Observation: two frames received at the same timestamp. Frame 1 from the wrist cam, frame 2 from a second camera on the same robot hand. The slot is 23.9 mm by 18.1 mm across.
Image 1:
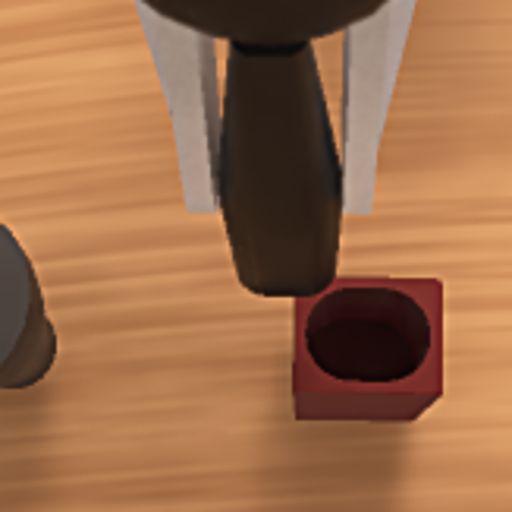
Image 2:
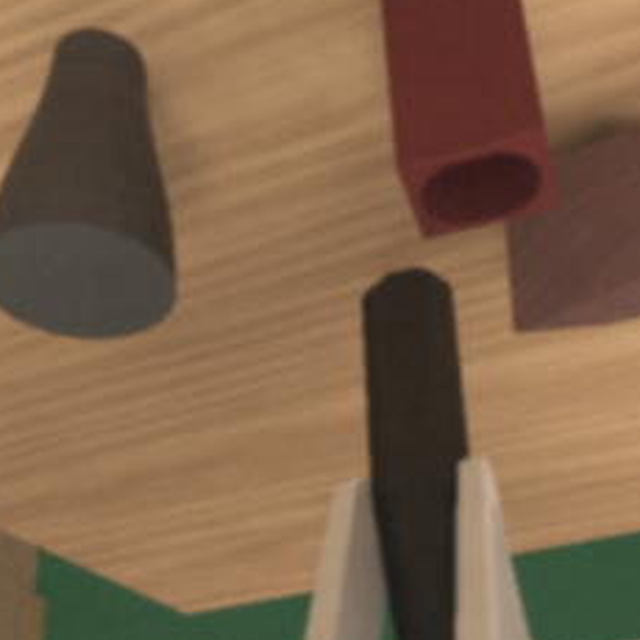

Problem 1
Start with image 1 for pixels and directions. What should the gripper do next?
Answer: Swing the grasped spoon handle's back end 3° down in the image, pivoting on its leading end. Move the grasped spoon handle 15.0 mm right and 7.1 mm down in the image. Then push it straight in.
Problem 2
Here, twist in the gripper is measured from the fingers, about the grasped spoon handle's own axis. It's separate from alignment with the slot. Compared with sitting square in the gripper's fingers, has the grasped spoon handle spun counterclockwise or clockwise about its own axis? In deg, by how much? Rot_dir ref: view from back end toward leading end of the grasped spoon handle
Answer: 0°
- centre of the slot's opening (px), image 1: (368, 334)
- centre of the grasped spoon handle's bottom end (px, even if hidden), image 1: (286, 271)
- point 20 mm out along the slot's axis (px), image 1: (374, 315)
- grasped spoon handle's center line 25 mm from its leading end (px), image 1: (283, 226)
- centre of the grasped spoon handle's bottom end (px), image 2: (405, 280)
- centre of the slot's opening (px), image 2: (480, 190)
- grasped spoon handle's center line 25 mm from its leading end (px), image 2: (414, 397)
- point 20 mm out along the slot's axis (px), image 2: (492, 273)
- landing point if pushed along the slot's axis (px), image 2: (397, 186)
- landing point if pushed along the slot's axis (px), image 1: (288, 297)
